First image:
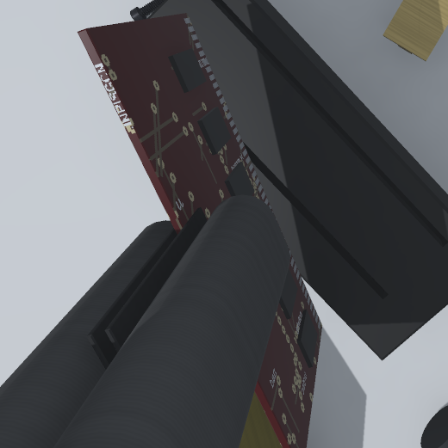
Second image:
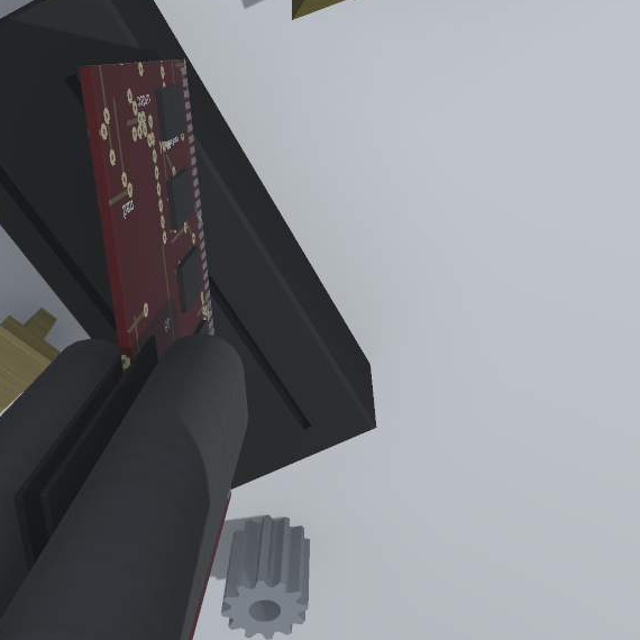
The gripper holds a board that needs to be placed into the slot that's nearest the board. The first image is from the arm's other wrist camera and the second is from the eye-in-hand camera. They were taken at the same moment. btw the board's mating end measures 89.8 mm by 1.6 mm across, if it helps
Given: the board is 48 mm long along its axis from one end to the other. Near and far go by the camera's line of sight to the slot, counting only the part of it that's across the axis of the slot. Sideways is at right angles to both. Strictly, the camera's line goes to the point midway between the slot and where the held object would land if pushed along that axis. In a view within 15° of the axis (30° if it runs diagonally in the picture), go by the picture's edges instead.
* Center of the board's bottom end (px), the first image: (257, 183)
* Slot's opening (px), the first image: (272, 177)
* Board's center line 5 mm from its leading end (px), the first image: (253, 190)
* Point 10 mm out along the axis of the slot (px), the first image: (262, 185)
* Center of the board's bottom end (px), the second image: (206, 295)
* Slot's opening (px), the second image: (203, 274)
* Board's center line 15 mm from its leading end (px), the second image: (189, 324)
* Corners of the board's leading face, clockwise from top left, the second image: (177, 72), (186, 71), (230, 485), (223, 485)
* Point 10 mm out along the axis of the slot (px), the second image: (195, 298)
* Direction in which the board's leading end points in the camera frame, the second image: [-0.04, -0.27, 0.96]
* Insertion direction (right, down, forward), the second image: [-0.07, -0.43, 0.90]
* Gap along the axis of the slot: 0.8 cm
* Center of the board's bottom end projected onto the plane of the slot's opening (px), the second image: (212, 277)
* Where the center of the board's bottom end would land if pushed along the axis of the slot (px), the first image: (265, 177)

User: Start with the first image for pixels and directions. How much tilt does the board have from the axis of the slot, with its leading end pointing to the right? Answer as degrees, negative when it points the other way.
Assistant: -4.4

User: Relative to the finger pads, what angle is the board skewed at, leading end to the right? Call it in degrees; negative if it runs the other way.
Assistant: 0.0

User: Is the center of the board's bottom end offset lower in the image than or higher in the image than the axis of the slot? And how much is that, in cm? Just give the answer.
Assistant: 0.0 cm

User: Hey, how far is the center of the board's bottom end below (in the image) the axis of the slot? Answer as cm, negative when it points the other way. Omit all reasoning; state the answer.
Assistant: 0.0

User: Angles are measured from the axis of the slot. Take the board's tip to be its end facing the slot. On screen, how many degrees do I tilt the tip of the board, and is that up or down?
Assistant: 8.9°, down

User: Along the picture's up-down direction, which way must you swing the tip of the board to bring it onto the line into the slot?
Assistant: Downward

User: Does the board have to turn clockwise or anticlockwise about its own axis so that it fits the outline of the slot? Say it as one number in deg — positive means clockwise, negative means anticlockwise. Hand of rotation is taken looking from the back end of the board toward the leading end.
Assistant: -24.1

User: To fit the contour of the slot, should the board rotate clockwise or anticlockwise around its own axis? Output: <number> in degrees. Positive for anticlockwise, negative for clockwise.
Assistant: 24.1
